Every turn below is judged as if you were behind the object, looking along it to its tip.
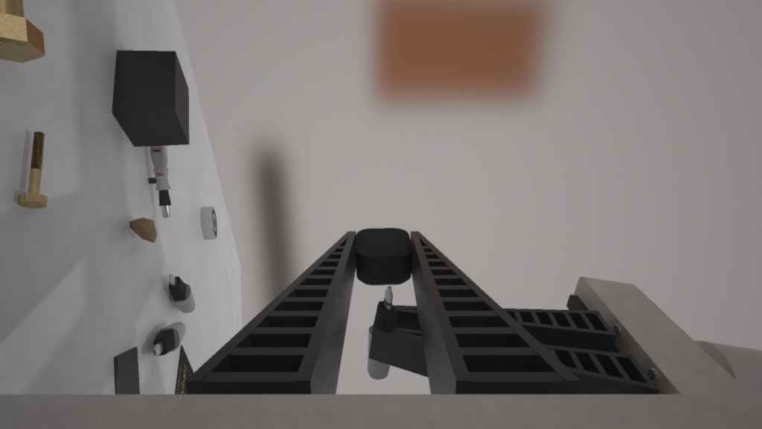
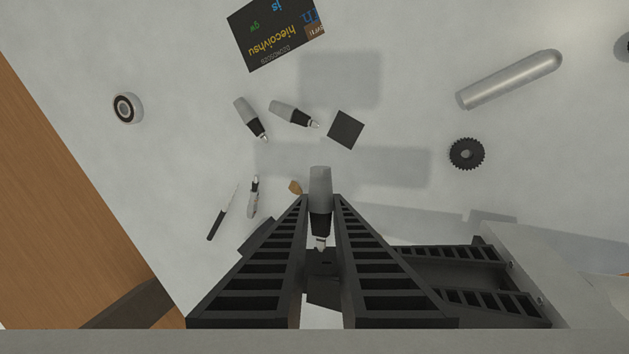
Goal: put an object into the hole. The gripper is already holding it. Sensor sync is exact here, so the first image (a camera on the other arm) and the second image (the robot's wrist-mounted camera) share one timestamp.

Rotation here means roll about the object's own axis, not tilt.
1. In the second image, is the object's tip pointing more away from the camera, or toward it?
Away
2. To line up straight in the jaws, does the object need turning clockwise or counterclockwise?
Counterclockwise
